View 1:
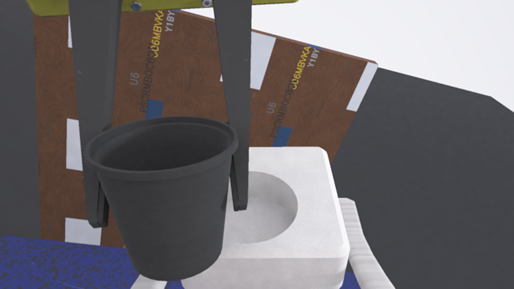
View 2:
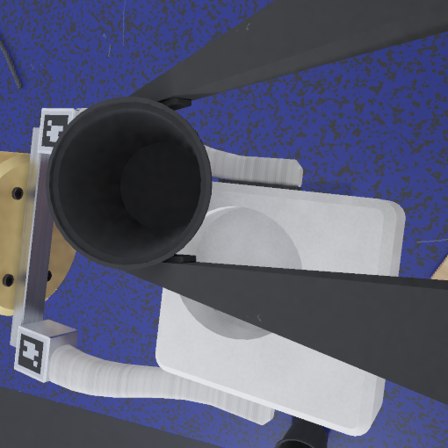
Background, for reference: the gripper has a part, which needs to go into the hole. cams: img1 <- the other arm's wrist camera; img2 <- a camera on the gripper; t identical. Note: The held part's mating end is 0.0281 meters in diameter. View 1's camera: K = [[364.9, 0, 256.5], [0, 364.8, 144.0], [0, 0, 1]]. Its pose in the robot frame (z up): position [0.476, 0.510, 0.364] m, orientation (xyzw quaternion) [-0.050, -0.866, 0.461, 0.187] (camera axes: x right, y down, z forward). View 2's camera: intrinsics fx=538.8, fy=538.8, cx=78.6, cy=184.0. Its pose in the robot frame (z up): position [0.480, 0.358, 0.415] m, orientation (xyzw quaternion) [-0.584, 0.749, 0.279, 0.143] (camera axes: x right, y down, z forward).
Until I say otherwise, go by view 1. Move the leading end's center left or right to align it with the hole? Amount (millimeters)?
25.4 mm right
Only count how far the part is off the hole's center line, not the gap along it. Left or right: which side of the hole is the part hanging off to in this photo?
left
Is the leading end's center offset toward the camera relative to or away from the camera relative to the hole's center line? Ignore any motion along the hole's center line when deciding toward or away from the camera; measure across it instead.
toward
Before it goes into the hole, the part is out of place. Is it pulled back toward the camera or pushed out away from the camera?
Pulled back
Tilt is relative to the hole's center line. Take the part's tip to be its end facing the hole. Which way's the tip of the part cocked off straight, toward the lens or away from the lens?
Toward
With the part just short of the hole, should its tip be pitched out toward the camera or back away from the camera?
Back away from the camera
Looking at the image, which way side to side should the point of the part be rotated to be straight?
Right
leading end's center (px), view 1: (177, 248)
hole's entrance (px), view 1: (248, 203)
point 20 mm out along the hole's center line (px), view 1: (246, 161)
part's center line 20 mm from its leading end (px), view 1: (170, 193)
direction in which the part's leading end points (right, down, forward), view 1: [0.02, 0.92, 0.39]
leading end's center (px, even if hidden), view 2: (162, 186)
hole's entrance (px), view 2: (233, 272)
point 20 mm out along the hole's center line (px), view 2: (204, 279)
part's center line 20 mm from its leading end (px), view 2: (143, 184)
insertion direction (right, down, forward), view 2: [0.60, 0.05, 0.80]
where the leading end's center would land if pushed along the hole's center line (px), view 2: (168, 186)
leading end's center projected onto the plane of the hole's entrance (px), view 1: (179, 255)
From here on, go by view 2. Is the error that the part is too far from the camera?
Yes
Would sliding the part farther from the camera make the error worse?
Yes
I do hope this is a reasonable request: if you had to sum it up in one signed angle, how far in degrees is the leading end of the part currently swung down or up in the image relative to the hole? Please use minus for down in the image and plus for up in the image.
+2°
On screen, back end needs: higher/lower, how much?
Higher, 2°
